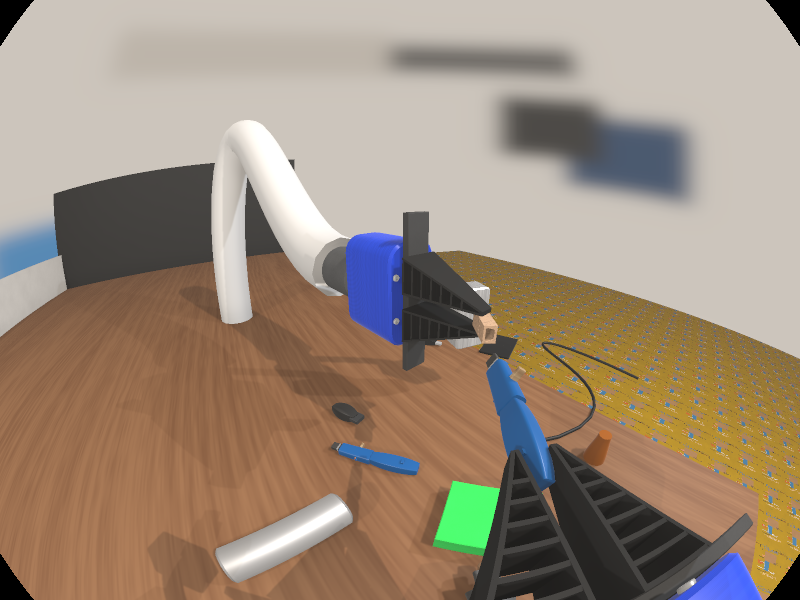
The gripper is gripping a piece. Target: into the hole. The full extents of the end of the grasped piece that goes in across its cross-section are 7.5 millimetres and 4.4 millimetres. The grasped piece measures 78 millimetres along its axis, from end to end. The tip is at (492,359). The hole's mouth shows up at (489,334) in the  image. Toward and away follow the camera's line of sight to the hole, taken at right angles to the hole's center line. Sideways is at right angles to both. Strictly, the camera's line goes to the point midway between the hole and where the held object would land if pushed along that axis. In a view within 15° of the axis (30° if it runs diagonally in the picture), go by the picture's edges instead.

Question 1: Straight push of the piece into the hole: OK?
Not yet. Swing the piece's tail end 3° to the right, pivoting on its tip. Twist it 31° anticlockwise, as seen from its tail end. Shift the piece 4.9 mm to the right. Then push it straight in.
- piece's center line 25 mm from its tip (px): (504,389)
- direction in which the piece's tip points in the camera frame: [0.04, -0.38, 0.92]
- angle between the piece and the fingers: 3°
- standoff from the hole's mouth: 22.0 mm
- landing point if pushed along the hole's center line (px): (482,338)
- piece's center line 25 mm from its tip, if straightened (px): (507,388)
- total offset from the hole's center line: 4.9 mm
